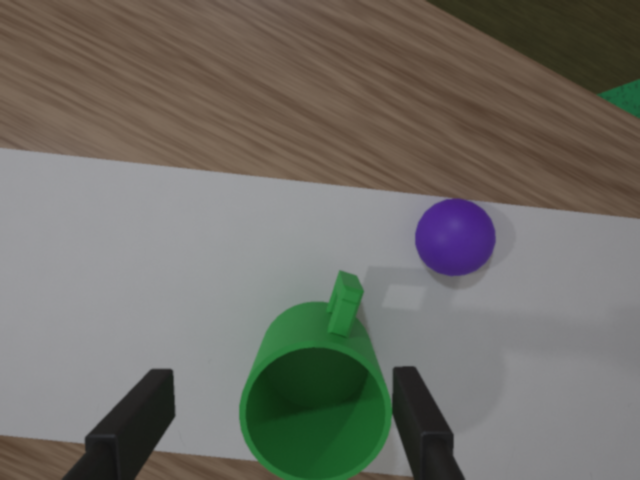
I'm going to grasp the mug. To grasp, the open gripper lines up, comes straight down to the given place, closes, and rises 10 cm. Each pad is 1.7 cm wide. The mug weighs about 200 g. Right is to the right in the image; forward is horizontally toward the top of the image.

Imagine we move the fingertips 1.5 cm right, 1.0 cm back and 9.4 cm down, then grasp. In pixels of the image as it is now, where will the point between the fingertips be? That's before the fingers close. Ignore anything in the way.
[321, 333]

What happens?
It's held firmly, and lifts cleanly.

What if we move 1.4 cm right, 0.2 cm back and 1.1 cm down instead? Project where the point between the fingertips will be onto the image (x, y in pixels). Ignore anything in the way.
[320, 382]

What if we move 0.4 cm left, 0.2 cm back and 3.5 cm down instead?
[282, 359]

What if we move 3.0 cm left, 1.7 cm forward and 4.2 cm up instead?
[159, 408]

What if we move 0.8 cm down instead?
[285, 382]

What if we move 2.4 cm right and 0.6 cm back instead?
[345, 406]

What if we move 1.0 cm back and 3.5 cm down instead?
[290, 375]

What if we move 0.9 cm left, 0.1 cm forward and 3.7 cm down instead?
[272, 353]

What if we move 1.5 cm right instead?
[323, 392]
